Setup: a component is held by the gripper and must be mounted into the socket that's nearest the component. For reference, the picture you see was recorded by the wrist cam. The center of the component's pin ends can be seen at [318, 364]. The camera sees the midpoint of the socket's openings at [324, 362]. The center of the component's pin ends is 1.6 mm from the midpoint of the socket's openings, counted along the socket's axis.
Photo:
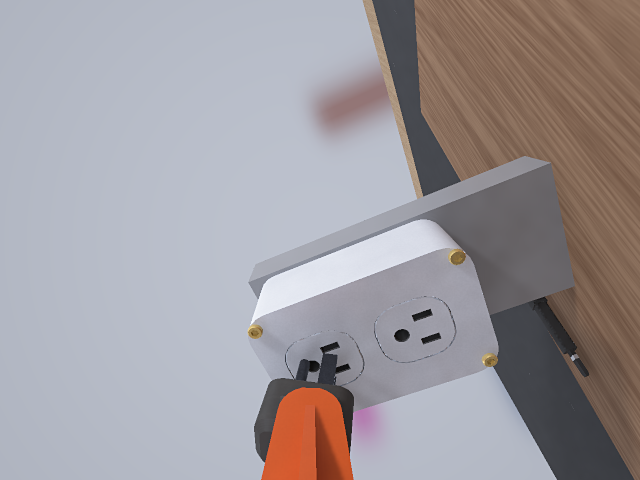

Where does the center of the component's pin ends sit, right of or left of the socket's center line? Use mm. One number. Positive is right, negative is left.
-2.9
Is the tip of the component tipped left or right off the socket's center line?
Right
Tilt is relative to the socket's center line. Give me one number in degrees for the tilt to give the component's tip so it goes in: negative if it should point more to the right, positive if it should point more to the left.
+8°
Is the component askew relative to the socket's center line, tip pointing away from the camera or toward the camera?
Toward
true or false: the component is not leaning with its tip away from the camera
true
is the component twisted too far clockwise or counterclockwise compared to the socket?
clockwise
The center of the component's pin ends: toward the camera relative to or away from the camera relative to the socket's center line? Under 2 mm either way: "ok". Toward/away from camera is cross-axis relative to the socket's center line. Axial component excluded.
ok
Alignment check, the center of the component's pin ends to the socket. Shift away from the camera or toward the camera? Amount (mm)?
Away, 0.3 mm
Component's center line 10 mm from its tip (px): [314, 382]
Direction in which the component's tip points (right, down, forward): [0.15, -0.43, 0.89]
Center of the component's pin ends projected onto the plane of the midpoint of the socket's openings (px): [318, 361]
